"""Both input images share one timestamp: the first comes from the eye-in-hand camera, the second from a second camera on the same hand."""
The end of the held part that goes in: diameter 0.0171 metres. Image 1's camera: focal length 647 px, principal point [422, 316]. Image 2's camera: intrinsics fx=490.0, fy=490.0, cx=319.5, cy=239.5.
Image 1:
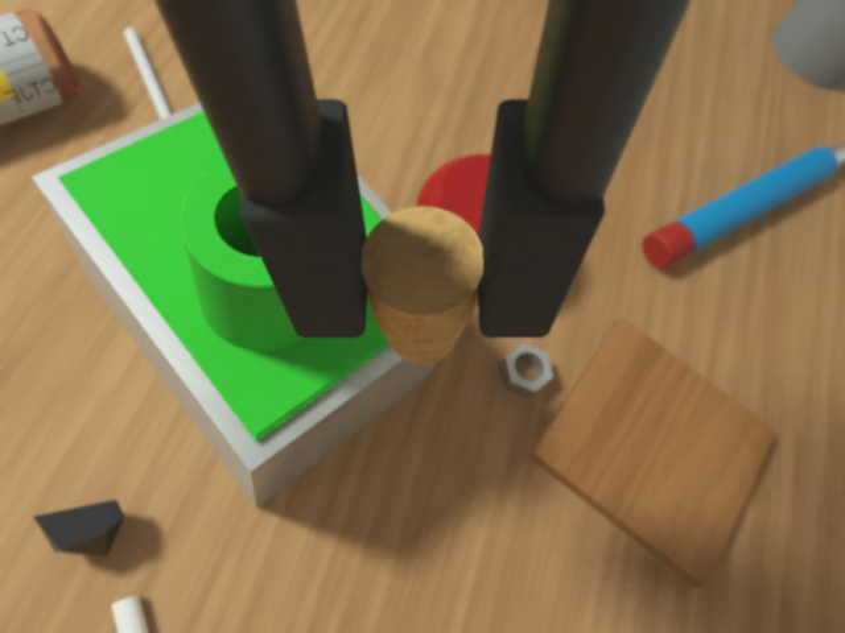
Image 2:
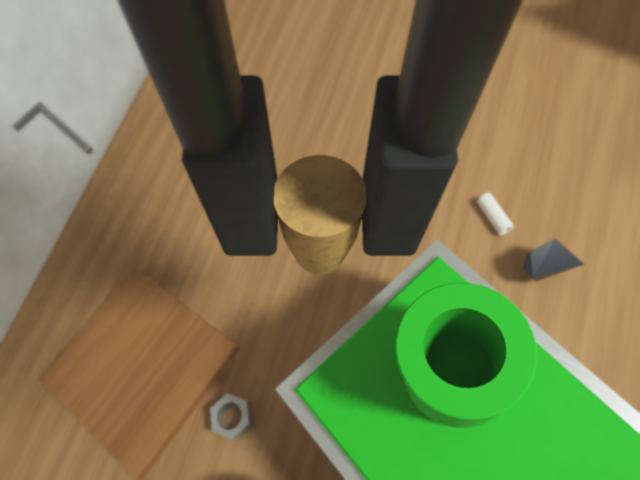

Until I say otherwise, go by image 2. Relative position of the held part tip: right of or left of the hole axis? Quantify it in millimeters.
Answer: Left, 26.3 mm

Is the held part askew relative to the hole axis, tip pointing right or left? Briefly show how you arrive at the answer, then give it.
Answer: Tip at [319, 249]
20 mm back along its center line: [319, 211]
If it were straight, that would be at [300, 213]
The difference has a component of 19.3 px right
At about 4.79 px/mm, that's 19.3 / 4.79 = 4.0 mm
Its rear end leans asin(4.0 / 20) = 12° that way, so its tip points left
Answer: Left

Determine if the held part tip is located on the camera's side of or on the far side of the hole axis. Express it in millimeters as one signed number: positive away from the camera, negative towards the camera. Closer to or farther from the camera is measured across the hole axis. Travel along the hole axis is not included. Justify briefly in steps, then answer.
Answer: Image 2: tip at [319, 249], hole at [464, 346]
Image 1: tip at [422, 331], hole at [260, 218]
Let g be the gap along the axis, d the offset away from image 2's camera, and s the offset to the right in image 2
s ≈ -26.3 mm
In image 2 it looks 11.5 mm out along the axis: 0.21 g + 0.82 d + 0.53 s = 11.5
In image 1 it looks -20.6 mm out along the axis: 0.53 g - 0.85 d - 0.06 s = -20.6
Solving: g = 5.6 mm, d = 29.6 mm
Answer: 29.6
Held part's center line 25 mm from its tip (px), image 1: [422, 266]
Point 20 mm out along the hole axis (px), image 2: [470, 325]
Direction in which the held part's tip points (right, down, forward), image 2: [0.00, 0.41, 0.91]
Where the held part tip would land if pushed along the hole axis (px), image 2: [324, 257]
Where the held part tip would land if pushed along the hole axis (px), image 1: [416, 342]

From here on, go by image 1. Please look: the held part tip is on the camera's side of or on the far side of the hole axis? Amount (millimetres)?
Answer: Camera's side, 20.1 mm

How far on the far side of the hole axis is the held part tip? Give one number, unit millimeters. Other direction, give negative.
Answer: -20.1
